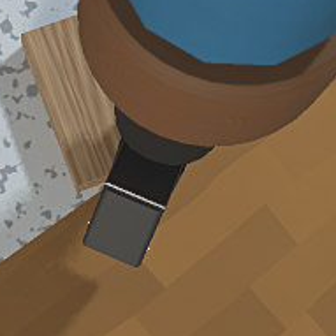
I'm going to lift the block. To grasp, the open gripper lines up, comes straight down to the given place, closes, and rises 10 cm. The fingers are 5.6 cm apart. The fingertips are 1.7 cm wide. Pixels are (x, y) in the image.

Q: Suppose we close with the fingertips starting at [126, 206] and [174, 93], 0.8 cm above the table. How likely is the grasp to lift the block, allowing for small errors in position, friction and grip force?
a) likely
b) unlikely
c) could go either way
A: b
